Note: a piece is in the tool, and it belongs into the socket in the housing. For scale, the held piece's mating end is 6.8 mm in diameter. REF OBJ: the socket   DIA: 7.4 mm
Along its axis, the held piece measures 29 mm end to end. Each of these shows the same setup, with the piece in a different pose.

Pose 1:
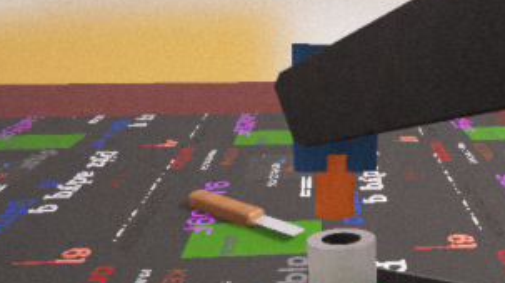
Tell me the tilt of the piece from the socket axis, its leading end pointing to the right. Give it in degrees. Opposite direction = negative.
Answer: -3
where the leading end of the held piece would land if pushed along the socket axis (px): [336, 244]

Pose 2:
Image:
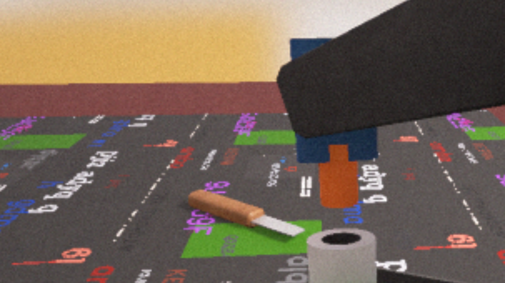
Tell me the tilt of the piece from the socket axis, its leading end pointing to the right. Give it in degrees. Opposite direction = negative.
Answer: 0
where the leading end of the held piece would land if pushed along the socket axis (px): [341, 238]

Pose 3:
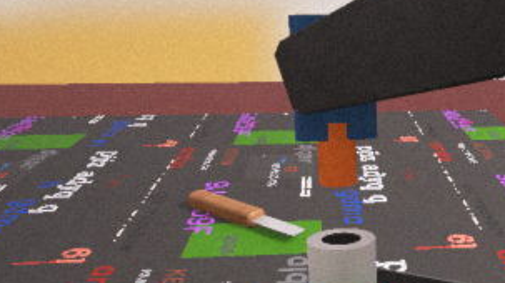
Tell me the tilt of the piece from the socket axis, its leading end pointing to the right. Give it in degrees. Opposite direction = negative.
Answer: 0
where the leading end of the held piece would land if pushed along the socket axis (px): [340, 238]

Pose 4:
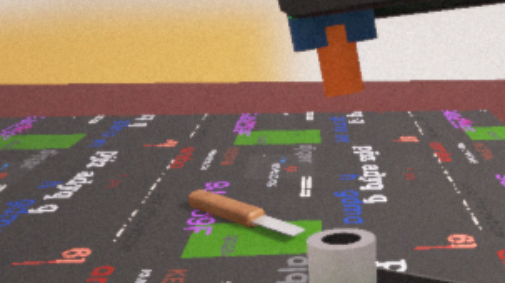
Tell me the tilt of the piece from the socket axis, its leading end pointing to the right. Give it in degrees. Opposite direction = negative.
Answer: 8
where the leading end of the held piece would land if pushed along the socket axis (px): [351, 239]

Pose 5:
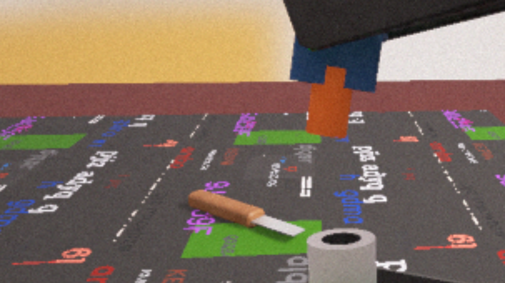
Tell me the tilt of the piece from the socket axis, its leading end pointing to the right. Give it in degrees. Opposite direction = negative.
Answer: -11
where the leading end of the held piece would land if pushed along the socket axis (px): [331, 246]

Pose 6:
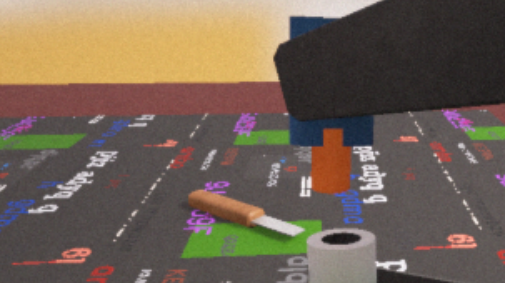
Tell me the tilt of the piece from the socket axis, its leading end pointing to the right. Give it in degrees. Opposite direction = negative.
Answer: -4
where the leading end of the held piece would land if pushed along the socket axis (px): [333, 241]

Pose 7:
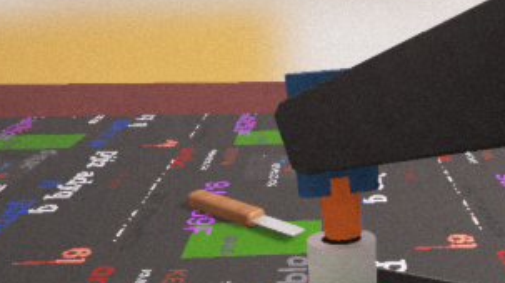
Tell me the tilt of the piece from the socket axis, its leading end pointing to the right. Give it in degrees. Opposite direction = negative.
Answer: 3
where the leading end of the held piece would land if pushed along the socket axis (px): [344, 241]

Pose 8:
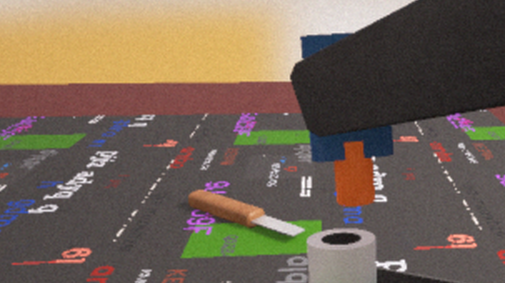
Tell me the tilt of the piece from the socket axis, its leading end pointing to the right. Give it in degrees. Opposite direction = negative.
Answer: 2
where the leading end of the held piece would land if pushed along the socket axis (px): [357, 240]
